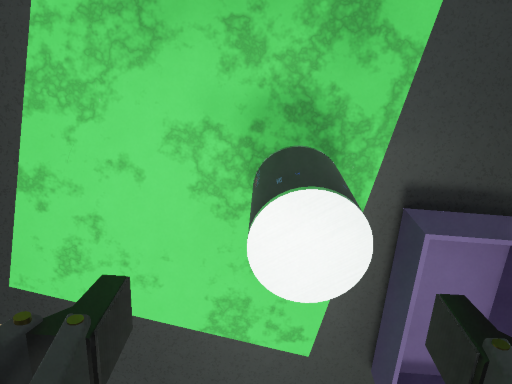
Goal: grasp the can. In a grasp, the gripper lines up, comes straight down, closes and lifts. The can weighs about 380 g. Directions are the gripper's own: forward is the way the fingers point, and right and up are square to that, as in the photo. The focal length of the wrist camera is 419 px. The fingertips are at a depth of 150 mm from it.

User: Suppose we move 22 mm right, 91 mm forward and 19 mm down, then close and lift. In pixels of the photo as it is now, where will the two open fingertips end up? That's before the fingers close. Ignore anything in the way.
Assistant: (219, 242) and (404, 252)

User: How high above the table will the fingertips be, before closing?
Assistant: 114 mm

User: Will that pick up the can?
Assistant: No

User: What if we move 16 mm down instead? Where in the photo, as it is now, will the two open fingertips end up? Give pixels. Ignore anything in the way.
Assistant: (133, 339) and (422, 356)

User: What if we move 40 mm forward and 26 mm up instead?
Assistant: (157, 197) and (406, 211)

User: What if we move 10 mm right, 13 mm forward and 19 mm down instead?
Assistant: (169, 325) and (435, 340)

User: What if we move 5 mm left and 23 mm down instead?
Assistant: (120, 354) and (404, 371)
